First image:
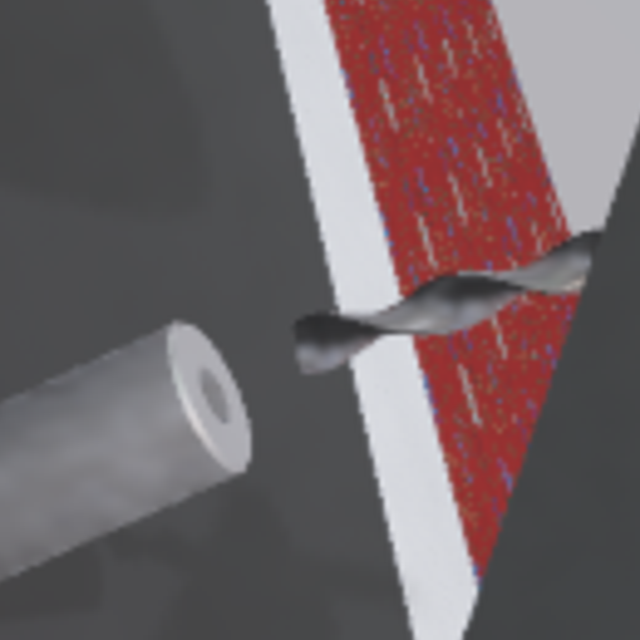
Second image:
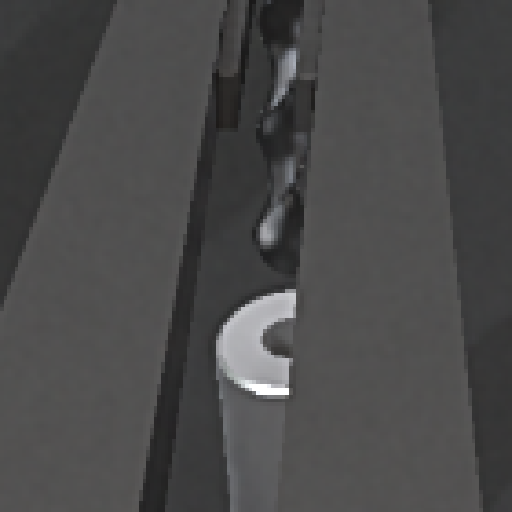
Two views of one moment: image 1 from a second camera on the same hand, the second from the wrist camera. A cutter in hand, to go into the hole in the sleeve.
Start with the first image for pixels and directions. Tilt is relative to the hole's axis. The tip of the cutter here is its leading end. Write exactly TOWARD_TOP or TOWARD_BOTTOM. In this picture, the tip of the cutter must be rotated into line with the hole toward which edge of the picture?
TOWARD_BOTTOM

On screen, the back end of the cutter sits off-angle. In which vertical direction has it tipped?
Down

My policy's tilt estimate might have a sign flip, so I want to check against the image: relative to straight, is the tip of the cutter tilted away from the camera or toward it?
The tip is tilted away from the camera.
